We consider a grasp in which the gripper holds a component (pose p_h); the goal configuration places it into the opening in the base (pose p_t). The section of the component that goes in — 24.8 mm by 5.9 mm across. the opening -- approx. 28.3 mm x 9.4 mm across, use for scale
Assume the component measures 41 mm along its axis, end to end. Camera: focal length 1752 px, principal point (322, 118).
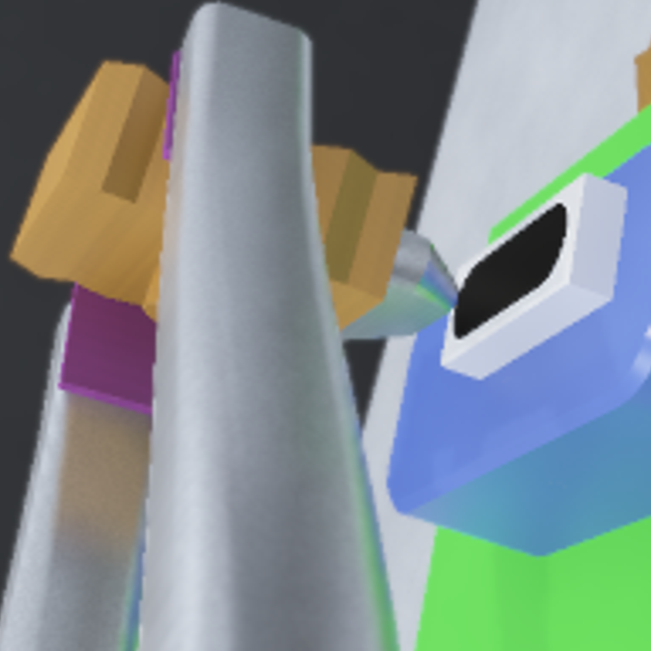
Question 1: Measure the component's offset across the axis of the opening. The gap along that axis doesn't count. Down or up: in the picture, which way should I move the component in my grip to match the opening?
up

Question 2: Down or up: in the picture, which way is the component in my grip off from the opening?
down

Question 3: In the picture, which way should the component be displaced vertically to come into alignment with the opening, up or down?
Up

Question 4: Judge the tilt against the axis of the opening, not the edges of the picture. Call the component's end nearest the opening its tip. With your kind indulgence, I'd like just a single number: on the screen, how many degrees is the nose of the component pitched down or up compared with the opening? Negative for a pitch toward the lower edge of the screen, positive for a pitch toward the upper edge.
-2°

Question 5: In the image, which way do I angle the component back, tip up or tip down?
Tip up

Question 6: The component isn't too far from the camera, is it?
No, it isn't.

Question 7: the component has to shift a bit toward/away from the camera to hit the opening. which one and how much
away, 8.8 mm
